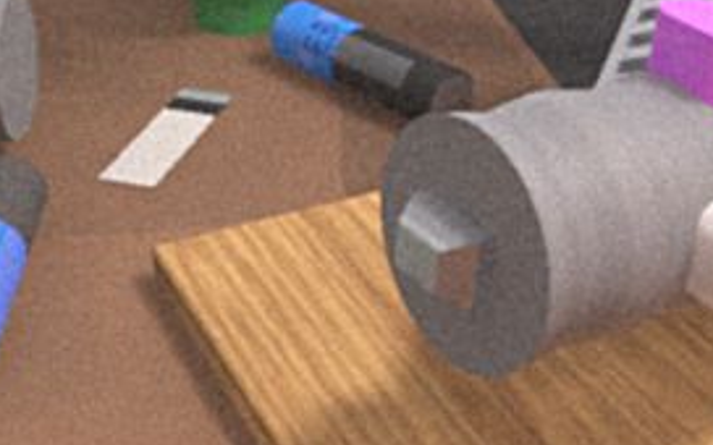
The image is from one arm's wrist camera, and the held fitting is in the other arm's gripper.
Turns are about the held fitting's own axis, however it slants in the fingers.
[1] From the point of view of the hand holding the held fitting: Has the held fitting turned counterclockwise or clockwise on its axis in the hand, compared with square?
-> counterclockwise
